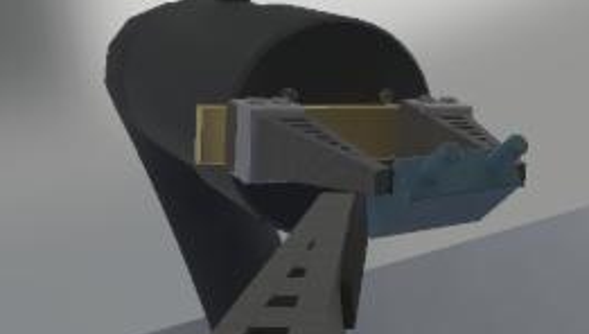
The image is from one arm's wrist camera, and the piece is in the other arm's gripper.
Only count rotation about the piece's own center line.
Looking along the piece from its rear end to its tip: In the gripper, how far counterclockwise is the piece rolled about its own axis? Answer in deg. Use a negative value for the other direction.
-5
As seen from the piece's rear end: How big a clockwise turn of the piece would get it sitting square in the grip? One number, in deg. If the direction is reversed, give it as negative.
-5
